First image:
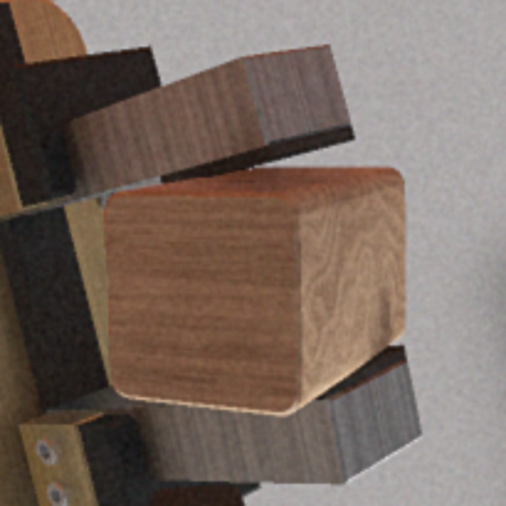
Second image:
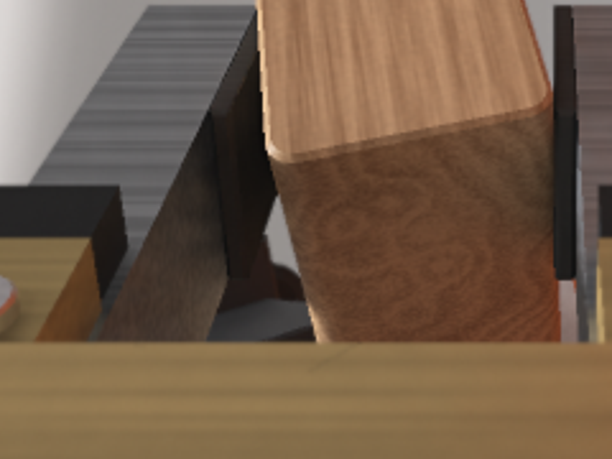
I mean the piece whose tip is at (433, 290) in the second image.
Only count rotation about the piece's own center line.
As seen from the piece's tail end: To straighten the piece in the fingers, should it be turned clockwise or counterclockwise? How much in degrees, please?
Clockwise, 13 degrees
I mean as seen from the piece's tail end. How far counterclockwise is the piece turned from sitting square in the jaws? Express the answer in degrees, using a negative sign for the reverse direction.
13
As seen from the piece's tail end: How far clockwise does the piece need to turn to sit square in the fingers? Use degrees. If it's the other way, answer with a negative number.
13
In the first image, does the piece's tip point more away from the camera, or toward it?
Toward
